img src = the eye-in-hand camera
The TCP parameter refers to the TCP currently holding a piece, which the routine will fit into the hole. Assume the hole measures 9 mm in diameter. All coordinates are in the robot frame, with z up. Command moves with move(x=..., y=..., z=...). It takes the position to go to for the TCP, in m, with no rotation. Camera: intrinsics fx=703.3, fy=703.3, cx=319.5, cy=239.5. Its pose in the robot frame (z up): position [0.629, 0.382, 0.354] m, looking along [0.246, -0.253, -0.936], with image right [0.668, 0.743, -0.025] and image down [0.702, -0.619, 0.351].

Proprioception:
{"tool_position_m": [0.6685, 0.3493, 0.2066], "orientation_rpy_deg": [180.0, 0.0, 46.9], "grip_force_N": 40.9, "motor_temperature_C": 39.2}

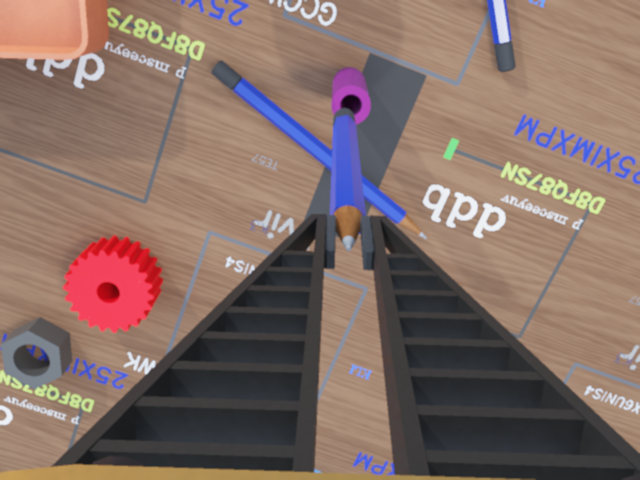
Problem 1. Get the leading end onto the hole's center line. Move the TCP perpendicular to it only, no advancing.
move(x=0.6692, y=0.3527, z=0.2066)
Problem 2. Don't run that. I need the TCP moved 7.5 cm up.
move(x=0.6685, y=0.3493, z=0.2816)
